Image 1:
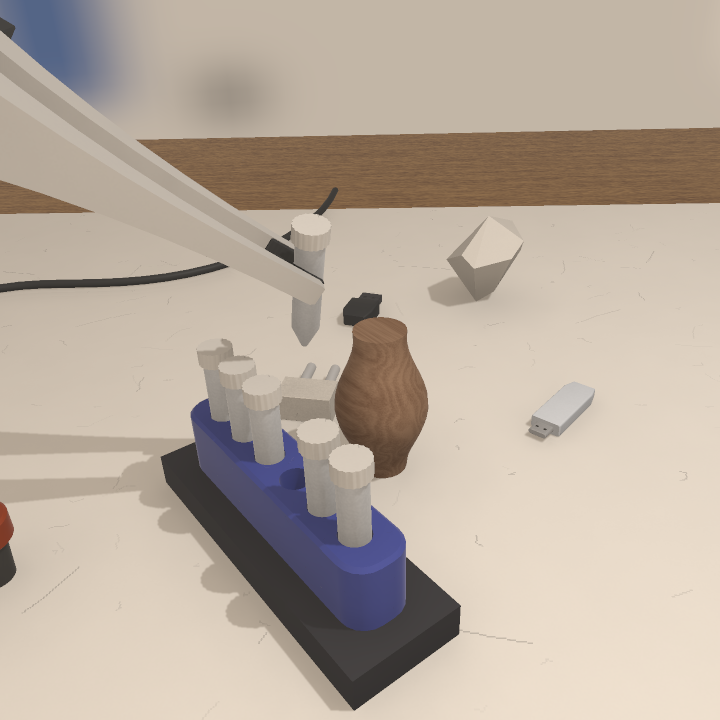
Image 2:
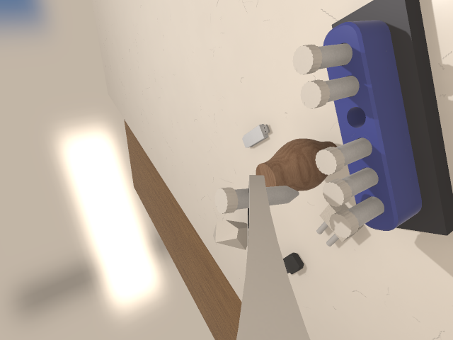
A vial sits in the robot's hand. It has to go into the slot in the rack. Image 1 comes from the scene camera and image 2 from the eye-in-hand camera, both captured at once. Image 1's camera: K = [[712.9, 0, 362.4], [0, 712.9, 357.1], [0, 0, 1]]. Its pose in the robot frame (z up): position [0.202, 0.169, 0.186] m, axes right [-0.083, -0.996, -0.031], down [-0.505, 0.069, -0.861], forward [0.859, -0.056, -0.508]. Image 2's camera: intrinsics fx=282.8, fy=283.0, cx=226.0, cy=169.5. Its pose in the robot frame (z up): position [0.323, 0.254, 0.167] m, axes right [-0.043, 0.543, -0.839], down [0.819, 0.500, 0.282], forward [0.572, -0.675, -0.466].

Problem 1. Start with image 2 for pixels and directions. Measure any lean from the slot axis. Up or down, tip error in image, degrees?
Down 14°
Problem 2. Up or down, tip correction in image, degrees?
Up 14°
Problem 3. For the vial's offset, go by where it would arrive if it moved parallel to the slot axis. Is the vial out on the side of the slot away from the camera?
Yes
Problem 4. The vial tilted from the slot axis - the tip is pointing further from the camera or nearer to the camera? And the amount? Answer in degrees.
Further, 5°
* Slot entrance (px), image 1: (295, 478)
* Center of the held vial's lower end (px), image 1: (304, 344)
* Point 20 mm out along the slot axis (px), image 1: (290, 428)
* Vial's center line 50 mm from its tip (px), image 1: (311, 224)
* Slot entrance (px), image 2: (356, 117)
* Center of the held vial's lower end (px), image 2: (297, 193)
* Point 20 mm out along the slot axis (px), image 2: (329, 125)
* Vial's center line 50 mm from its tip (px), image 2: (221, 200)
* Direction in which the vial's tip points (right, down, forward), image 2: [0.86, -0.03, 0.51]
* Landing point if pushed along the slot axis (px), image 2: (326, 180)
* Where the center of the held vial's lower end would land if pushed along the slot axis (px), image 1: (309, 401)
